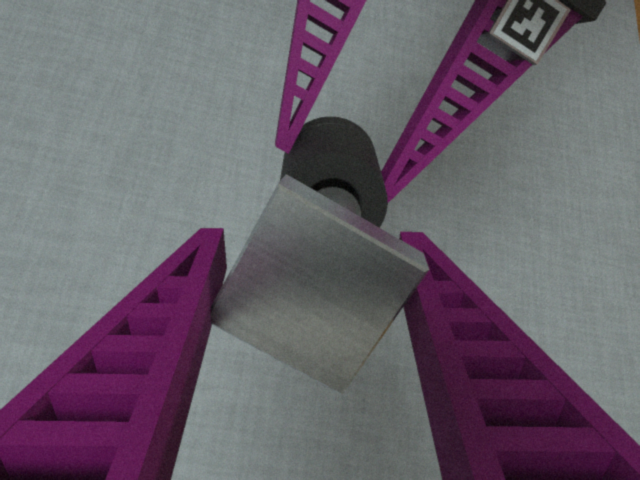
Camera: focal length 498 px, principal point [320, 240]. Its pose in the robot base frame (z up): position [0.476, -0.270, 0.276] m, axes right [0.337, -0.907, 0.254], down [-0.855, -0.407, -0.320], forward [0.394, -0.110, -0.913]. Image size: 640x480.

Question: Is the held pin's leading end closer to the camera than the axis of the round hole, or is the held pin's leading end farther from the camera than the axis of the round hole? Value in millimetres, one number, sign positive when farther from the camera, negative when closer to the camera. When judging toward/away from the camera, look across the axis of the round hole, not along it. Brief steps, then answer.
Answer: Tip at [333, 213], round hole at [332, 205]
Gap along the axis ≈ 9.1 mm
Pushed straight in, it lands at [332, 197]
Its miss has a component of 8.5 px closer to the camera
Scale that way ≈ 3.43 px/mm
Offset = 8.5 / 3.43 = 2.5 mm
So: -2.5
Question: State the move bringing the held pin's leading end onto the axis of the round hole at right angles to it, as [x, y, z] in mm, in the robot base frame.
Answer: [-1.3, -1.1, -1.8]
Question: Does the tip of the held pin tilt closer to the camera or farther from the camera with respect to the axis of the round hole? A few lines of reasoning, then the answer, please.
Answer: If it were straight, the held pin would be seen about 28° from end-on
It's seen about 15° from end-on
Its back end leans 28 - 15 = 13° closer to the camera, so its tip points farther from the camera
So: Farther
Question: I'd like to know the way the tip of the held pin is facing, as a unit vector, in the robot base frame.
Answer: [0.66, -0.06, -0.75]
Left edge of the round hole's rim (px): [304, 207]
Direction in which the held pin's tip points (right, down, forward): [0.09, -0.30, 0.95]
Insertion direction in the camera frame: [0.00, -0.51, 0.86]
